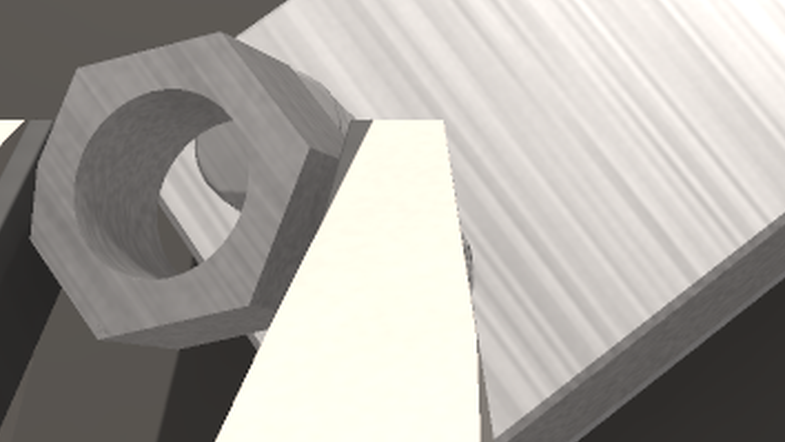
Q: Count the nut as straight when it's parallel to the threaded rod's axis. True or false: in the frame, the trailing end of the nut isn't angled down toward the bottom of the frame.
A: False

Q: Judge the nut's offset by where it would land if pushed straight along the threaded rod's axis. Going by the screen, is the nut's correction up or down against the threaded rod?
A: The correction is up on the screen.

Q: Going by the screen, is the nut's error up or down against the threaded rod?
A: The error is down on the screen.

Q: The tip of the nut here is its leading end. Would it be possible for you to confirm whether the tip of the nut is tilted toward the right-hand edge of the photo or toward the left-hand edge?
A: It is tilted toward the right-hand edge.

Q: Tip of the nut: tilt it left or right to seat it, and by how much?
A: Left by 8.3°

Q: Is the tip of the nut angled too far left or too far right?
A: Too far right
